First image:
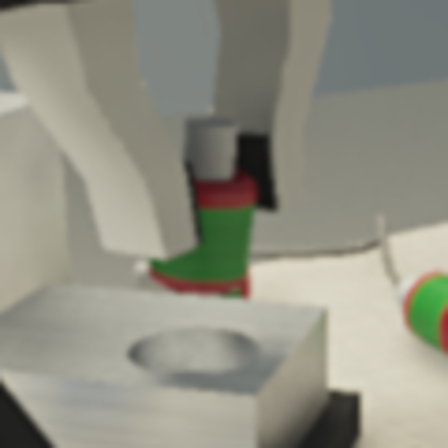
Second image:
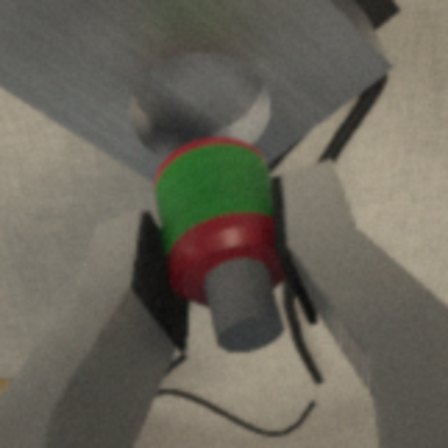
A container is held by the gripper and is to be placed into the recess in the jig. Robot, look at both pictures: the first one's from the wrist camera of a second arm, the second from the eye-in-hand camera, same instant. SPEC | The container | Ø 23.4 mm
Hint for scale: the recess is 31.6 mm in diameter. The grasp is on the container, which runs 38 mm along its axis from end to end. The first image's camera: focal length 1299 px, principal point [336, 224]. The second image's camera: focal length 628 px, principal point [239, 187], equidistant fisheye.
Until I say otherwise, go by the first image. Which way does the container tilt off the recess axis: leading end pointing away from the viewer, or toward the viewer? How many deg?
0 deg

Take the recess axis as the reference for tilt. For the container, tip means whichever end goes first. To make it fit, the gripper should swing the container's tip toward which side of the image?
Right

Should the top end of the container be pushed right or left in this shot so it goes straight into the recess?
Left.

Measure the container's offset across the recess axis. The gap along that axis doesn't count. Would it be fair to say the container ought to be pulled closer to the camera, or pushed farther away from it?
pushed
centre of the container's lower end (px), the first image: [197, 282]
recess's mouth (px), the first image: [193, 350]
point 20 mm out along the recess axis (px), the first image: [190, 270]
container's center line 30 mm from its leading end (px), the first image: [208, 158]
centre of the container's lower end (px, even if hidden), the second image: [209, 173]
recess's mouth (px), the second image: [200, 113]
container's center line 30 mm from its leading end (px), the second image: [240, 294]
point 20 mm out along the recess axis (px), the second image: [206, 174]
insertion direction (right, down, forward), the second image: [-0.10, -0.70, 0.71]
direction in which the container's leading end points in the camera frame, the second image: [-0.21, -0.72, 0.66]
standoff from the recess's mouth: 18 mm
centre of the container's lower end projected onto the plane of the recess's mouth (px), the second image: [203, 120]
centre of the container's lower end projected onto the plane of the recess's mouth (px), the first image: [199, 352]

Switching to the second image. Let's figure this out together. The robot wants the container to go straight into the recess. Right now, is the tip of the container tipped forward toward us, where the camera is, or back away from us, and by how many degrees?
Forward toward us, 3 degrees.

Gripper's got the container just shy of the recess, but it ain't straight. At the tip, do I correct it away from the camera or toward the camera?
Away
